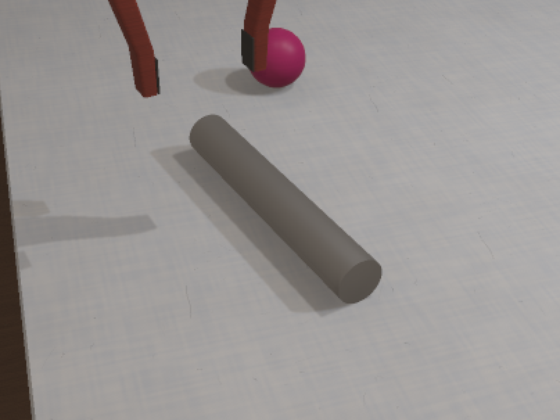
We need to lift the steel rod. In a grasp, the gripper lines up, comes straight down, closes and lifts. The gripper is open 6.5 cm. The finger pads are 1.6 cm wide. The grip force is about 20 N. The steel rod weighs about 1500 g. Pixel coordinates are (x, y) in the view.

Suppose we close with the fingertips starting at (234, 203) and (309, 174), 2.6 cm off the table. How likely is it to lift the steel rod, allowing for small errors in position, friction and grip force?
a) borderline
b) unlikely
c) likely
b
